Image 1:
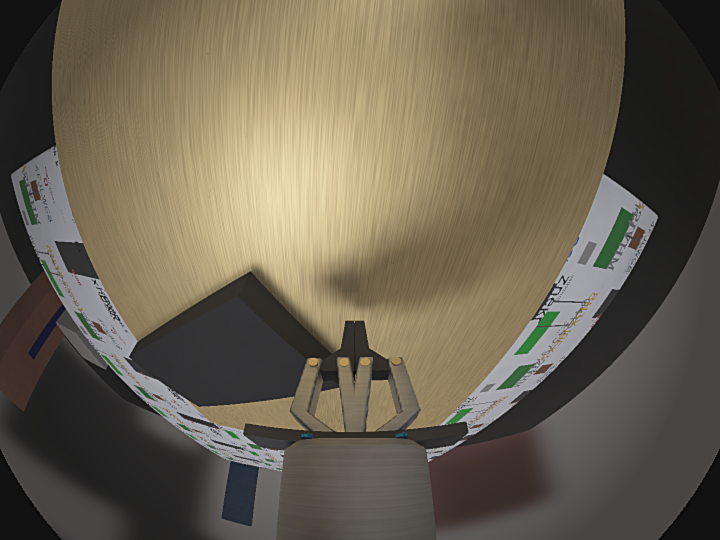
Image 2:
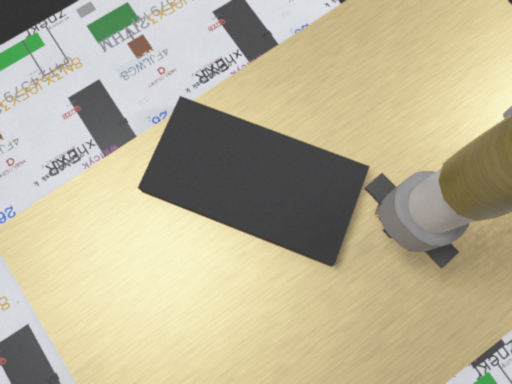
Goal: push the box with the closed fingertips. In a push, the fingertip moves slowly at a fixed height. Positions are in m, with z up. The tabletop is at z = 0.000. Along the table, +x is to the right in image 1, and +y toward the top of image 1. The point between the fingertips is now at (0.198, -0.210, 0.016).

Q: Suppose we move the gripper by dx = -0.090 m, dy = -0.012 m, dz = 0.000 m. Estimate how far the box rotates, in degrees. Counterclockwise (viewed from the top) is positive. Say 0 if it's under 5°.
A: 12

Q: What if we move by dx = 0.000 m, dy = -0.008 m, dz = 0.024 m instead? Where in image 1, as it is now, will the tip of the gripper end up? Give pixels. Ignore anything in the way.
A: (355, 368)

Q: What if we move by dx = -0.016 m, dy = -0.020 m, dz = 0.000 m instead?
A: (331, 346)
